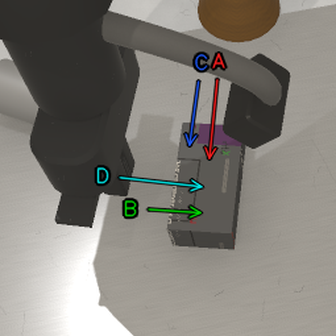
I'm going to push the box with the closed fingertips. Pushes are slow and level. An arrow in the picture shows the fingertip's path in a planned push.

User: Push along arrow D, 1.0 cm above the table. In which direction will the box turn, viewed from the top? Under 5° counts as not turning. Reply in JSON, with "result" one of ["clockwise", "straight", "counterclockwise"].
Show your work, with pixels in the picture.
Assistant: The push goes from (119, 177) to (201, 186).
In the picture, it goes mostly right.
The center of mass is at (208, 185).
The push's line passes through the center of mass.
Pushing right, through the center of mass, slides it with almost no turn.
Answer: {"result": "straight"}
